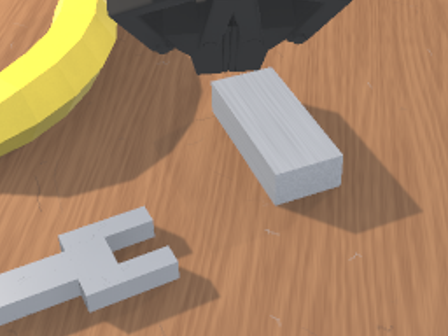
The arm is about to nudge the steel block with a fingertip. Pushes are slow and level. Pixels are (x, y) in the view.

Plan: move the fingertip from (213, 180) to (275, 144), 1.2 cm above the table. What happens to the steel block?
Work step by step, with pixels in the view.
In the view, it goes mostly right.
The center of mass is at (273, 131). Projected to the push's height, it's at (273, 125).
The push's line passes below the center of mass.
Pushing right, below the center of mass, turns it counterclockwise.
Answer: It slides, and turns counterclockwise by about 30° (seen from above).
